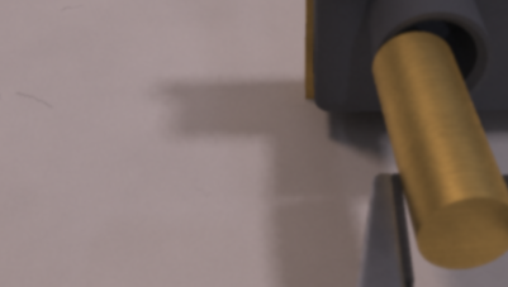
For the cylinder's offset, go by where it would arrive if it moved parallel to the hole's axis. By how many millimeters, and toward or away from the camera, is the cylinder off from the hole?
1.4 mm toward the camera.
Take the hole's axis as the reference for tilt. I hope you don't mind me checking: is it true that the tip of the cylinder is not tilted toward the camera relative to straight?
No
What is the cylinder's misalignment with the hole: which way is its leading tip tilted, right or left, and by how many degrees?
Left, 3 degrees
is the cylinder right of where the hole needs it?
no
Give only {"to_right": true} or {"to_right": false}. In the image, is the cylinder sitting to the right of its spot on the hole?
{"to_right": false}
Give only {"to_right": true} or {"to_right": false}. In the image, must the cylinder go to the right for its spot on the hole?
{"to_right": true}
